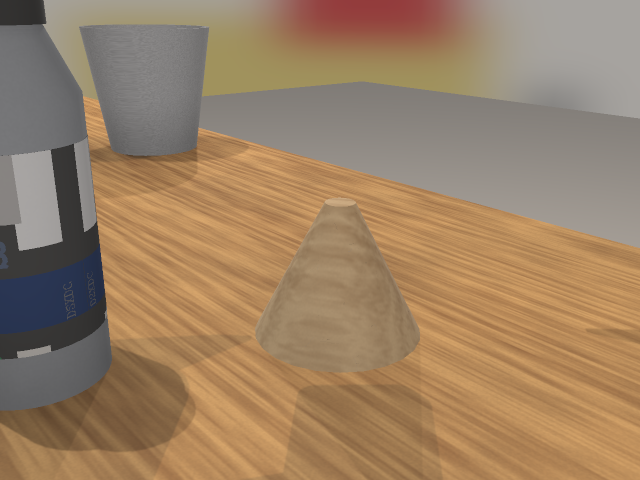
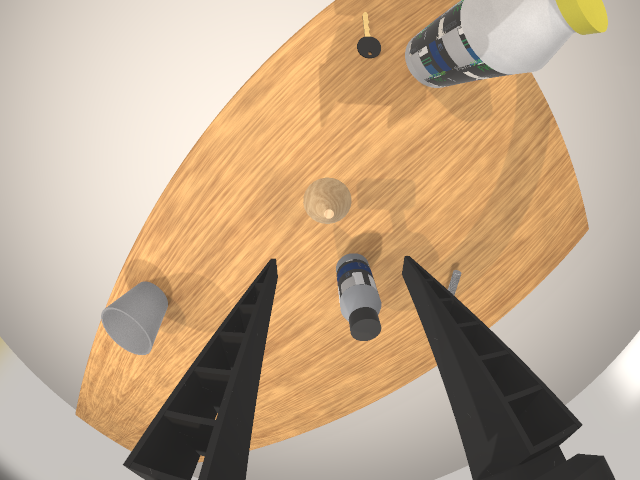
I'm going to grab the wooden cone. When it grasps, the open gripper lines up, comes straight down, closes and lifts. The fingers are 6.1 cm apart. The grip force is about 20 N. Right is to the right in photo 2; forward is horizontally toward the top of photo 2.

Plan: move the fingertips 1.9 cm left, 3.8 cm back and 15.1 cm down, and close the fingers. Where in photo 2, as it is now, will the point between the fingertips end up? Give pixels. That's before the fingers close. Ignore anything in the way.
(310, 224)

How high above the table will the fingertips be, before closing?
2.2 cm

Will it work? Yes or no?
No
